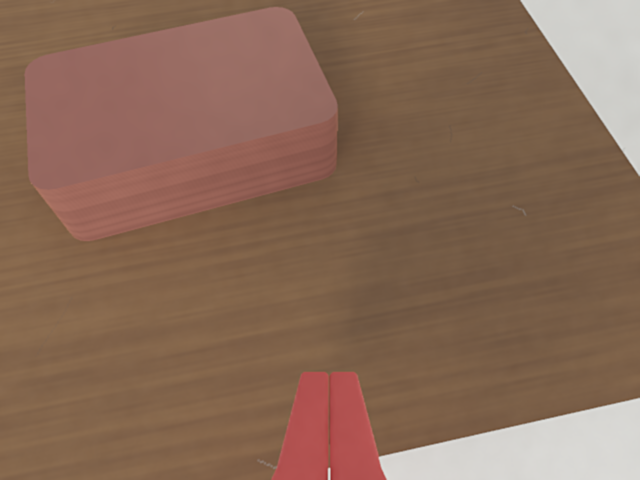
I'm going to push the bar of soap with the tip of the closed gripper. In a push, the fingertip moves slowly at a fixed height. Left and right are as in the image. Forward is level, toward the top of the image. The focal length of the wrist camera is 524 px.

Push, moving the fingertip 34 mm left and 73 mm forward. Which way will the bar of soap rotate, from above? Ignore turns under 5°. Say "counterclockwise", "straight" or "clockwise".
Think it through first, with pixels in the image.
The push goes from [329, 406] to [197, 129].
In the image, it goes mostly up.
The center of mass is at [186, 117]. Projected to the push's height, it's at [181, 102].
The push's line passes through the center of mass.
Pushing up, through the center of mass, slides it with almost no turn.
Answer: straight
